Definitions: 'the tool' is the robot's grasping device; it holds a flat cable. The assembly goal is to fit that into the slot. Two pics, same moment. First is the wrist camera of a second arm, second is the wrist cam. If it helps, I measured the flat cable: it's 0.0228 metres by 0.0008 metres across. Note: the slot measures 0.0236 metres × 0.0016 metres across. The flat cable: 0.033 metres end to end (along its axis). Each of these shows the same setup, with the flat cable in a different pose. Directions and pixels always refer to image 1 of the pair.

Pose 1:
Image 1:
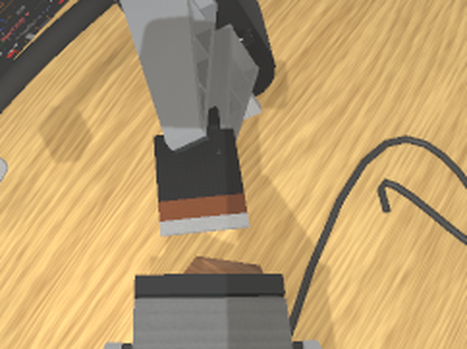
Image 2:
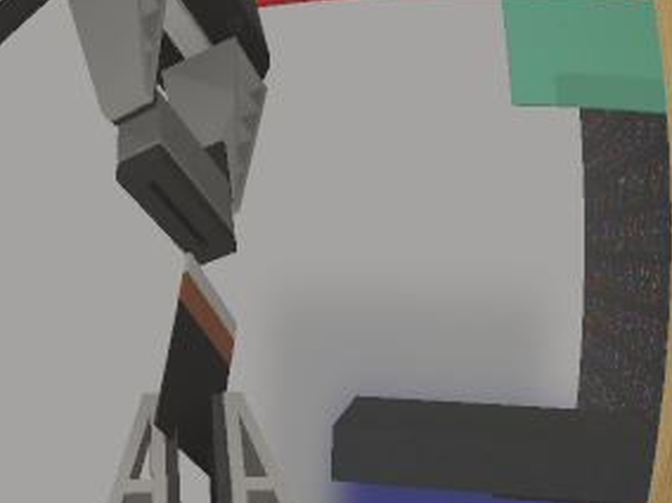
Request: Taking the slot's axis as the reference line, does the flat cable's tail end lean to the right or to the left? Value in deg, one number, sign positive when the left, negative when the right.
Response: 3.1
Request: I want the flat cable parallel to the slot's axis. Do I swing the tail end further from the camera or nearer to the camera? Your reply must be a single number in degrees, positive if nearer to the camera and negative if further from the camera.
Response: -11.4
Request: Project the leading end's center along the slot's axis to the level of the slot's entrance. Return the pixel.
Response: (208, 301)

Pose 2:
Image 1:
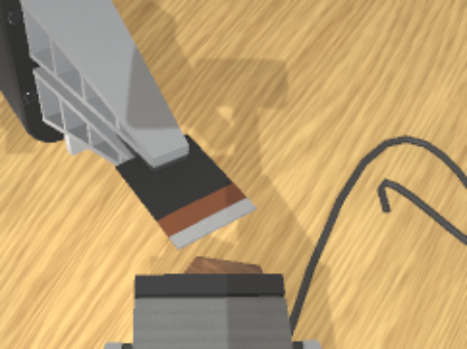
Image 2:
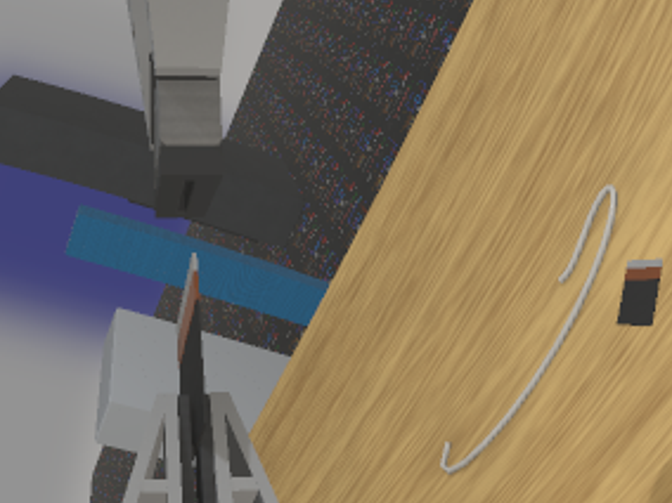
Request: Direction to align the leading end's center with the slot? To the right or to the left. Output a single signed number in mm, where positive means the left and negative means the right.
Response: 3.2
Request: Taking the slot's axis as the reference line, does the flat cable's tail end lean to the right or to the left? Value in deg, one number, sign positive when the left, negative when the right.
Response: 30.2
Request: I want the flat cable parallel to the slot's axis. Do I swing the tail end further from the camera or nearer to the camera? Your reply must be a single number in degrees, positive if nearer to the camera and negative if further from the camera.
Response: -4.1
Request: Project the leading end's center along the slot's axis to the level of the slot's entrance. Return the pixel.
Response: (222, 286)

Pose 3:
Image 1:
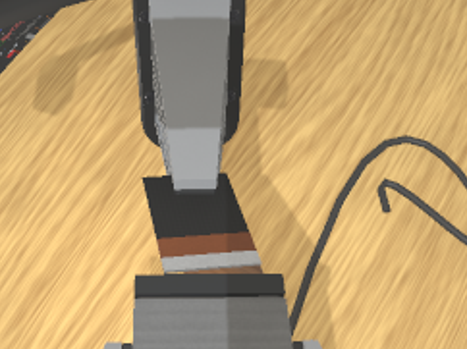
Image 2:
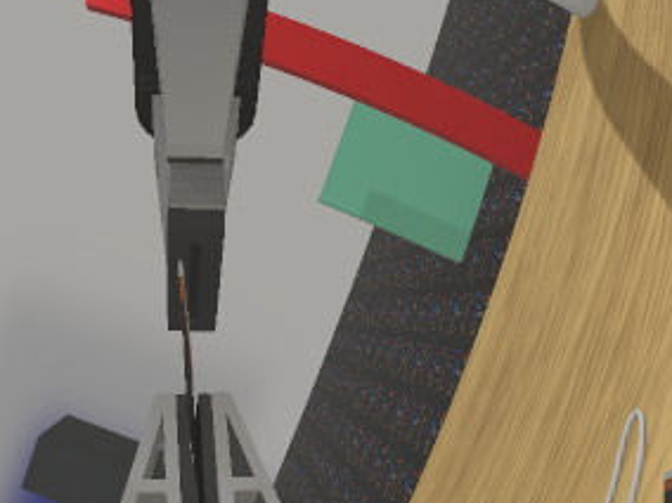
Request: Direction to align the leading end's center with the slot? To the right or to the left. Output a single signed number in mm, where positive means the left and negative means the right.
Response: 1.5
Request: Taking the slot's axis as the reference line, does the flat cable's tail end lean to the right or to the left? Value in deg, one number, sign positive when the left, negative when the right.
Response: 10.7
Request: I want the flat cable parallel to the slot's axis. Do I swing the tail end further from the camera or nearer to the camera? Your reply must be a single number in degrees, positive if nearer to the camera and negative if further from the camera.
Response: 2.9
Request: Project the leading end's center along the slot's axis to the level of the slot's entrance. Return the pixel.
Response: (214, 283)
